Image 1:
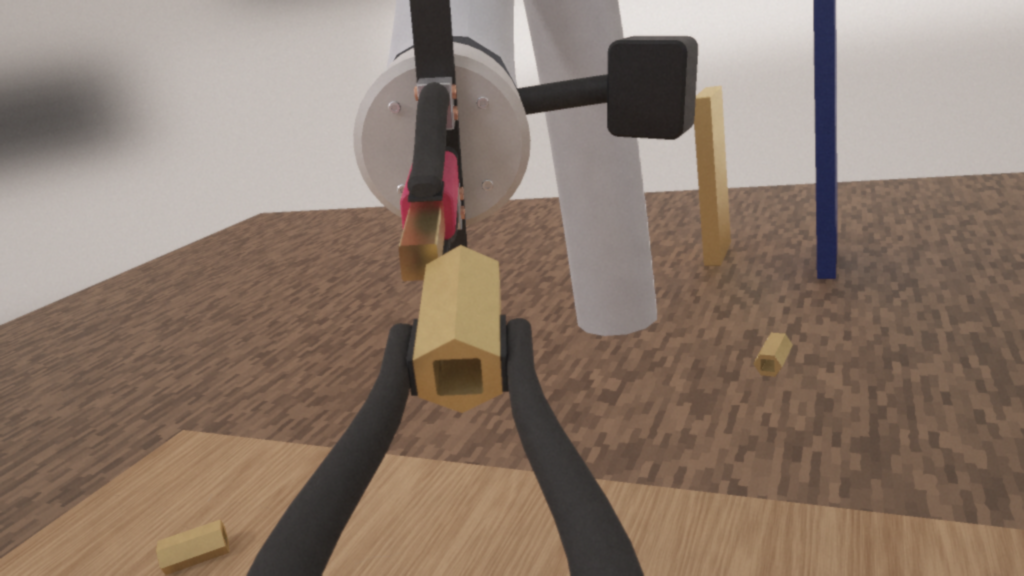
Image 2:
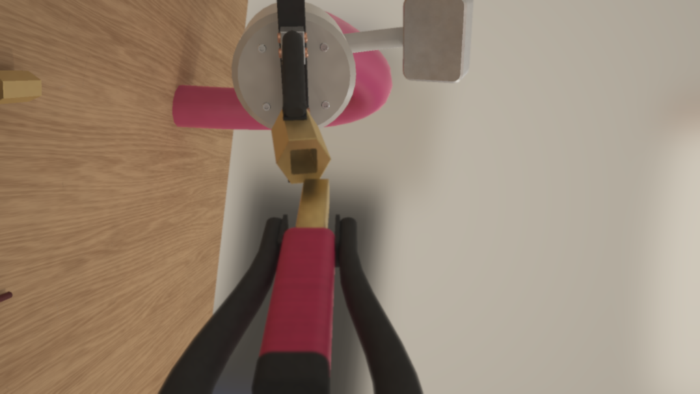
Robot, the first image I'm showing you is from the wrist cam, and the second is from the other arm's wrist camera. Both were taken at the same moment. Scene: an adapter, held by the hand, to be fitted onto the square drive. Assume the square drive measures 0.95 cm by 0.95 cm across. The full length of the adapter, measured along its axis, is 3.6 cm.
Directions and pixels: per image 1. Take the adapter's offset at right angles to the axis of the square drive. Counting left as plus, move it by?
11 mm
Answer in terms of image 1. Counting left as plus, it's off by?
-11 mm
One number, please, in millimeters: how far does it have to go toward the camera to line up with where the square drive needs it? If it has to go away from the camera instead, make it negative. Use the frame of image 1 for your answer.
+2 mm
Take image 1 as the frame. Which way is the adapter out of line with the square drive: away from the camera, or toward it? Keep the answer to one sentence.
It is out of line away from the camera.
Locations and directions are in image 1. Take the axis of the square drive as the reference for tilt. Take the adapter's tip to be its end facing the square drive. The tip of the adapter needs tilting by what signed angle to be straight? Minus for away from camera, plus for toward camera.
-11.0°
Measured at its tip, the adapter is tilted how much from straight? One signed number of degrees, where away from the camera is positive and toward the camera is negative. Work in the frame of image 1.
-11.0°
